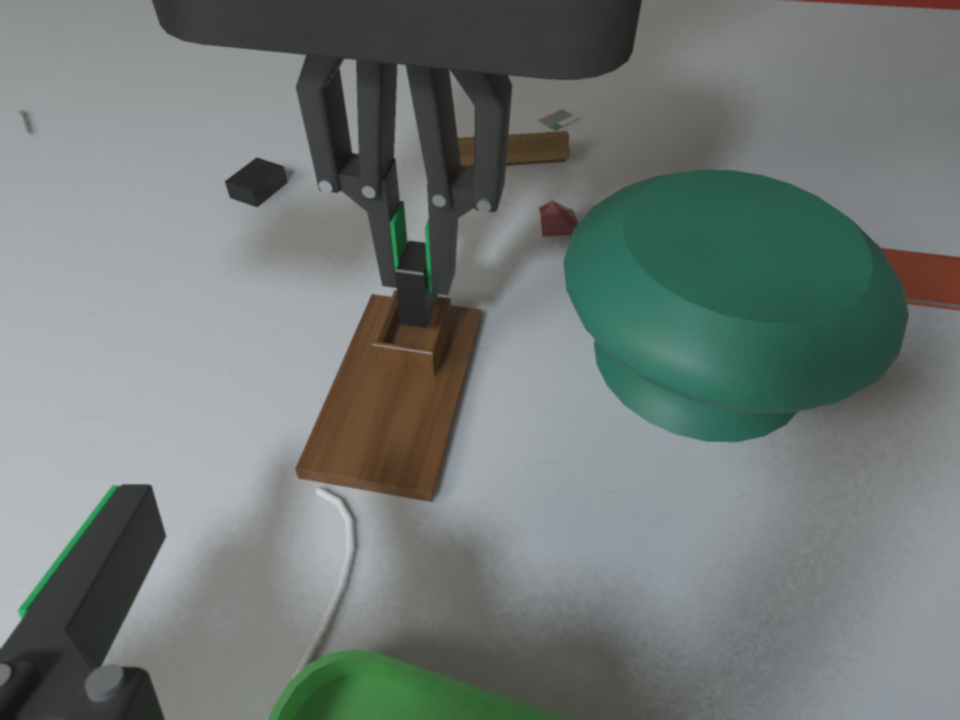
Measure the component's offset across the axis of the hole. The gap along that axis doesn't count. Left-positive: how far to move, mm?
3.1 mm

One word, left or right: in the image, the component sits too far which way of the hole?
right

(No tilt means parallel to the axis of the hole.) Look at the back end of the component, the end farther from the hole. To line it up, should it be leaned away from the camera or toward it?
Toward it

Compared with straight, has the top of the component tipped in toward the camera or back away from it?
It has tipped 1.8 degrees back away from the camera.

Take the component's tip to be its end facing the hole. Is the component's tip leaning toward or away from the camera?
It's leaning toward the camera.

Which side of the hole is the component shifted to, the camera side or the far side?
The camera side, 2.9 mm.

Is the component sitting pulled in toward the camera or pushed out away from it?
Pulled in toward the camera, 2.9 mm.

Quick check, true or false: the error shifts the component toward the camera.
True
